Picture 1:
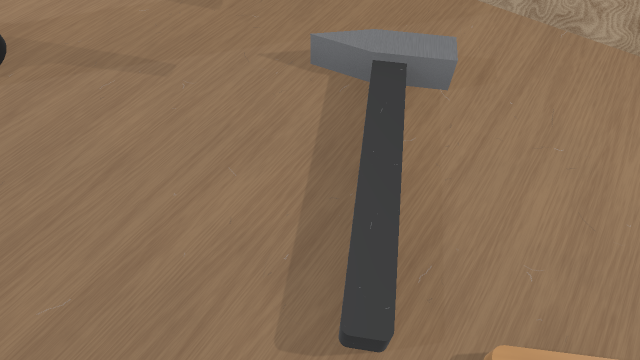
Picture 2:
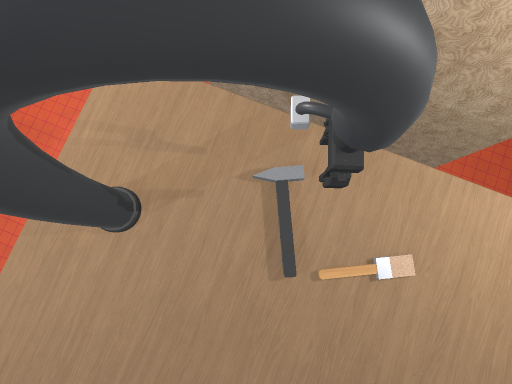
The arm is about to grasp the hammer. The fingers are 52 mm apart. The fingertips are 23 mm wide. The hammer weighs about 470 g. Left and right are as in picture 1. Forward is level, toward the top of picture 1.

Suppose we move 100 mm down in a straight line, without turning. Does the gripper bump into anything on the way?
No
